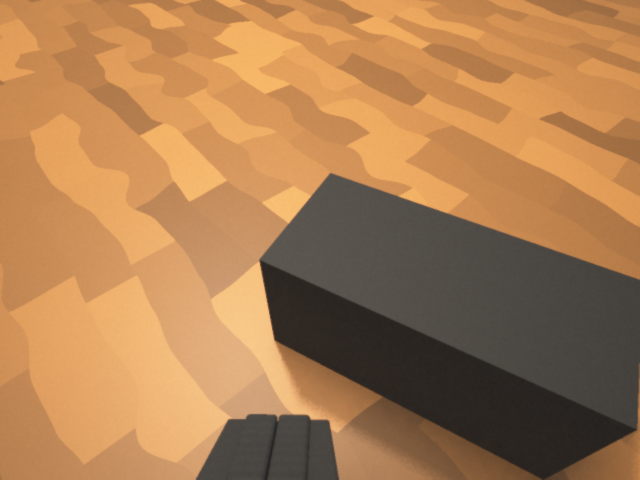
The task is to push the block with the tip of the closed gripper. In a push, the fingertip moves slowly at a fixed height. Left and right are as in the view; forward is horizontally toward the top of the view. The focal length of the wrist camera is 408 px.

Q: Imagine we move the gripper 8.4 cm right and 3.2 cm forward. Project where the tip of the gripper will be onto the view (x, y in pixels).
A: (580, 326)

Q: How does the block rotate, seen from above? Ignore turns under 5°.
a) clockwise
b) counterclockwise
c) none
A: b

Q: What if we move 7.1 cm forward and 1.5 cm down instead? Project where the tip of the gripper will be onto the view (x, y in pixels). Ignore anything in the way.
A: (294, 253)

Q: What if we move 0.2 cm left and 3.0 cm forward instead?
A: (277, 333)
